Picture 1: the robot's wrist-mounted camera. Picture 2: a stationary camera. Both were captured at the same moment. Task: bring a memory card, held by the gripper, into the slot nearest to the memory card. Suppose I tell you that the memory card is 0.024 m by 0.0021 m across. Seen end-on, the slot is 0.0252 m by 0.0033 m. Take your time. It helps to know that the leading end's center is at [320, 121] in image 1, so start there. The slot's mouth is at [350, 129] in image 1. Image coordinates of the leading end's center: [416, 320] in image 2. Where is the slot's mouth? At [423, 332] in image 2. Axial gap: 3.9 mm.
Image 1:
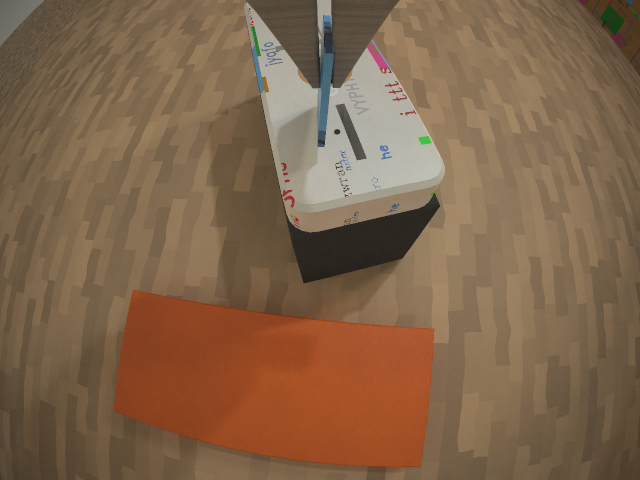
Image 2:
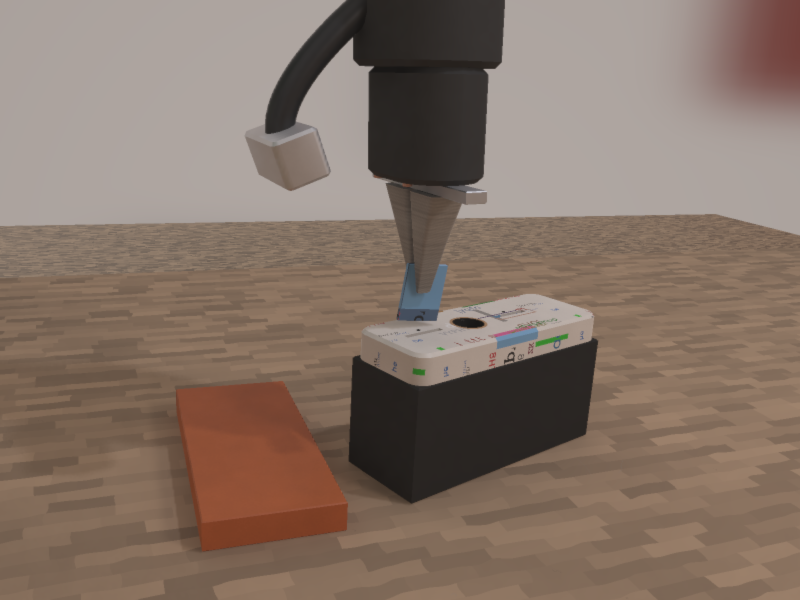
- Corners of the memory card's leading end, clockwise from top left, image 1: [317, 98], [323, 99], [324, 147], [317, 147]
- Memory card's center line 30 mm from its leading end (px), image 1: [327, 38]
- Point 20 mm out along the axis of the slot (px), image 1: [354, 84]
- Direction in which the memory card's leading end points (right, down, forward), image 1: [-0.06, 0.45, 0.89]
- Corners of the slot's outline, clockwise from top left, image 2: [403, 335], [439, 328], [443, 329], [407, 337]
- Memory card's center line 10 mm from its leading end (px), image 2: [420, 303]
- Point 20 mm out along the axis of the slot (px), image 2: [426, 296]
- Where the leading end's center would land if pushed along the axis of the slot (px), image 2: [416, 327]
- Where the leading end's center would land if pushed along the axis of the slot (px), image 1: [320, 129]
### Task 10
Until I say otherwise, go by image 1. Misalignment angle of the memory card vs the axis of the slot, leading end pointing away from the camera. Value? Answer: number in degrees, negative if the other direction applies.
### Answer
-6
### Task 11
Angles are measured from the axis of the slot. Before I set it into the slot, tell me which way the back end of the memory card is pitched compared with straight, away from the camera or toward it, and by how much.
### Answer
Away from the camera by 6°
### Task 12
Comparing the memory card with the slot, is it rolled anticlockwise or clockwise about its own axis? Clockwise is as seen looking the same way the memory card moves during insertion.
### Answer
Clockwise
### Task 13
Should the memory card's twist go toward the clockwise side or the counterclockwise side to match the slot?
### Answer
counterclockwise
